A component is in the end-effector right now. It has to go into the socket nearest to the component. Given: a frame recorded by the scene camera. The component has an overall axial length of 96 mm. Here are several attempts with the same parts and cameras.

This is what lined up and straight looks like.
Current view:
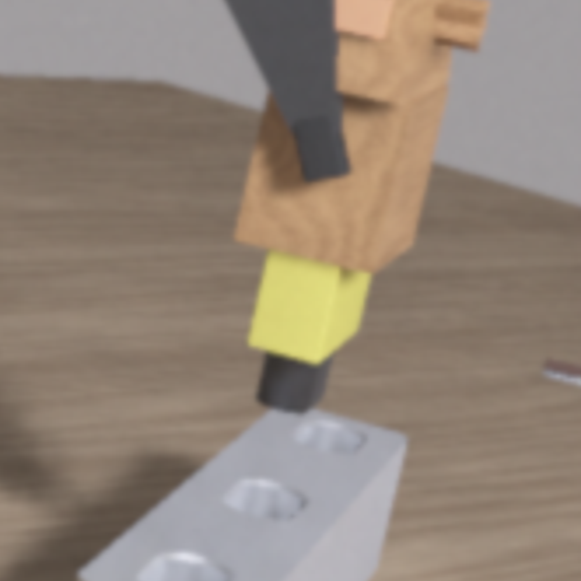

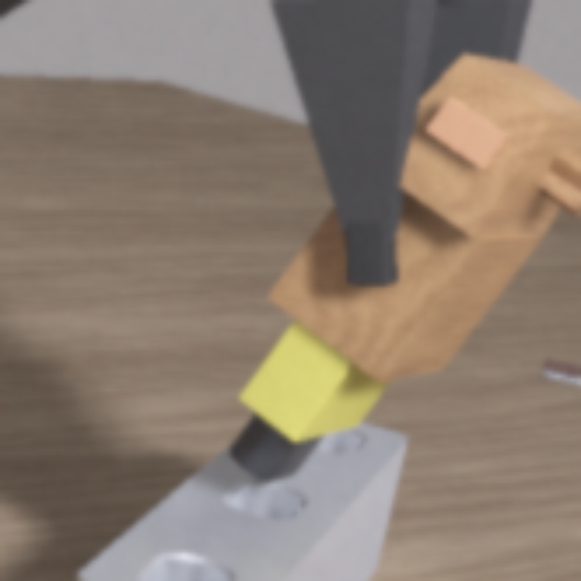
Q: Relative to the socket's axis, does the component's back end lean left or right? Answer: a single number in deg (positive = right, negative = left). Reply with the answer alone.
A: +22
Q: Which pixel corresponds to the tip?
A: x=261, y=463
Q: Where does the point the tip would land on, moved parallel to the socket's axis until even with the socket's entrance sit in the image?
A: x=253, y=496

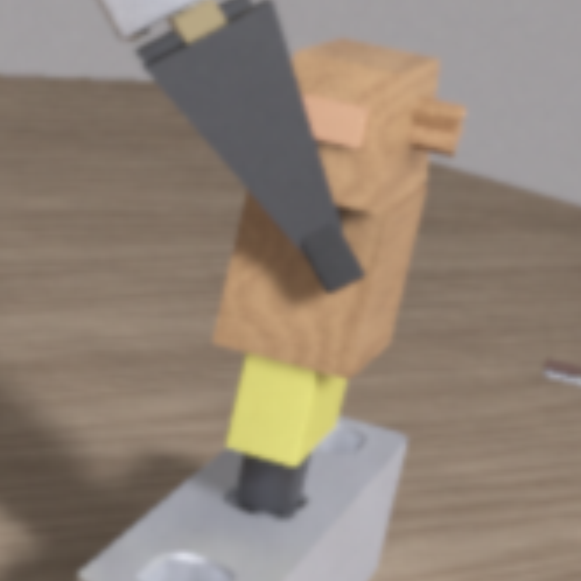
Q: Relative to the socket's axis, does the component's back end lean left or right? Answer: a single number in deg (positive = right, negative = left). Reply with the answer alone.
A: 0
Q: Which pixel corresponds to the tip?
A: x=267, y=498
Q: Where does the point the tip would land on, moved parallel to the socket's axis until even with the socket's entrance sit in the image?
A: x=267, y=499

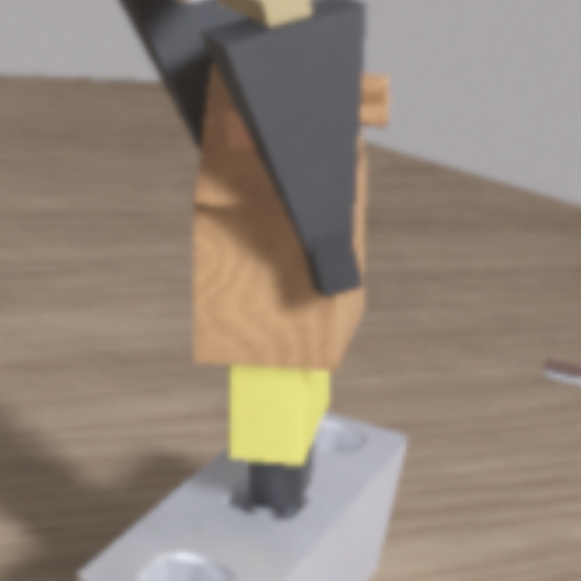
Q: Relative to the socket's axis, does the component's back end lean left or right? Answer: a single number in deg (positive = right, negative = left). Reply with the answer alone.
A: -11
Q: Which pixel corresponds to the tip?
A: x=280, y=490
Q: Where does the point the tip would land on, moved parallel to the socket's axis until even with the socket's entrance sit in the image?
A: x=278, y=499

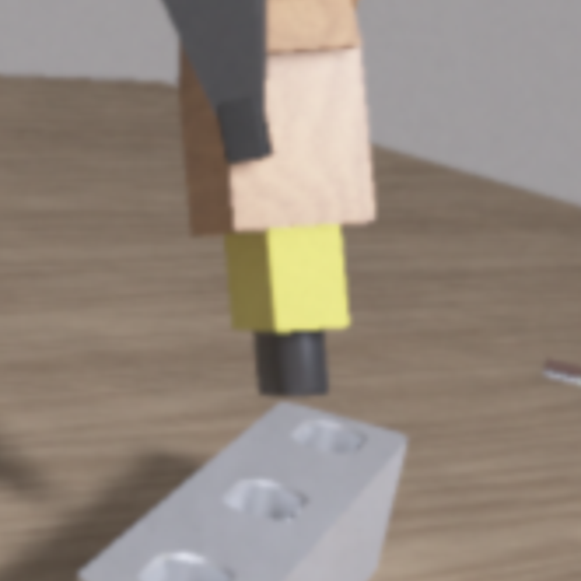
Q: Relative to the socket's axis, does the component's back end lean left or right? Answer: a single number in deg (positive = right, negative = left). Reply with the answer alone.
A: -17
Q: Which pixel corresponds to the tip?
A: x=293, y=394
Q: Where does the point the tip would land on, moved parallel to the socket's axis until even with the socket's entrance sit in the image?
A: x=267, y=506

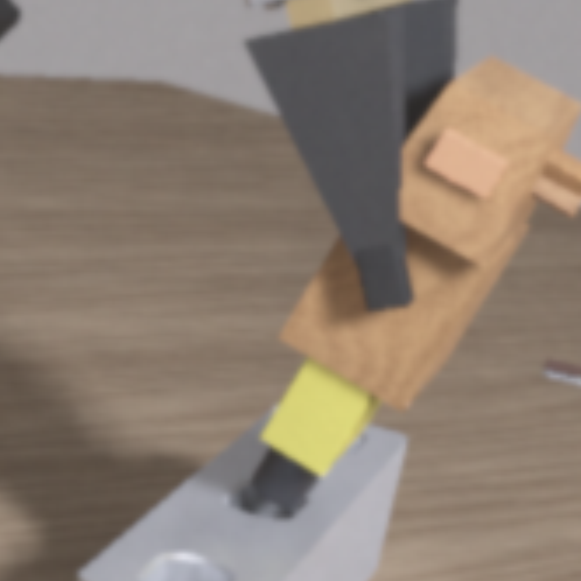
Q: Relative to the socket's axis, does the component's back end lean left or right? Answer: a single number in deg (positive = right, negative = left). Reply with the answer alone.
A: +16
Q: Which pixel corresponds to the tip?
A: x=281, y=485
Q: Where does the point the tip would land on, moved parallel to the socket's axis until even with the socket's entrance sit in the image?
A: x=277, y=502

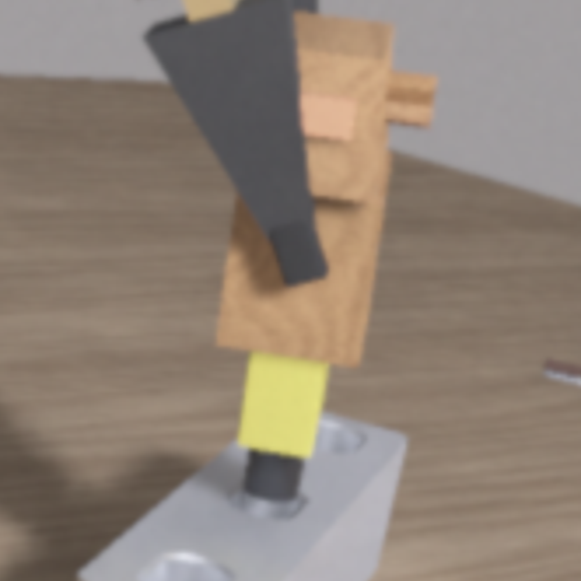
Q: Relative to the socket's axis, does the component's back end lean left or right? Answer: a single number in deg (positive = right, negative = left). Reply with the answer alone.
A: -5
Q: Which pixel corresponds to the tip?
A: x=272, y=483
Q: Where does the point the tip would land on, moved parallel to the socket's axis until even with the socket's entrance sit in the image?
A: x=268, y=502

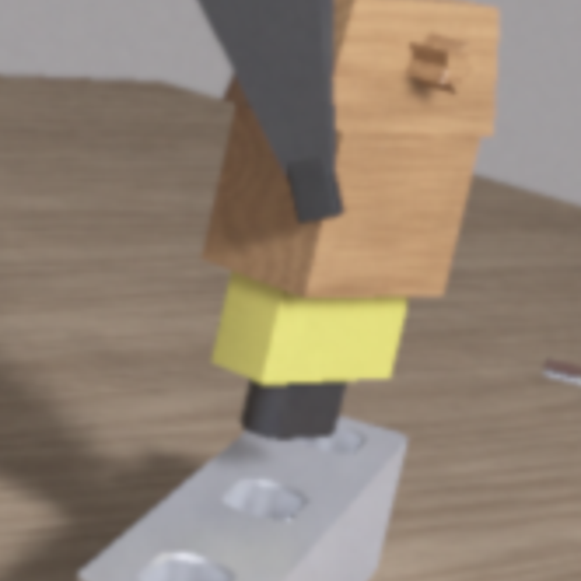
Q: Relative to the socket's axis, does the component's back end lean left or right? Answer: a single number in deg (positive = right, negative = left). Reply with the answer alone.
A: 0
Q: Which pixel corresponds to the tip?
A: x=287, y=430
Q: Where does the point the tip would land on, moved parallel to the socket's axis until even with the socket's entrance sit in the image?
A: x=274, y=486
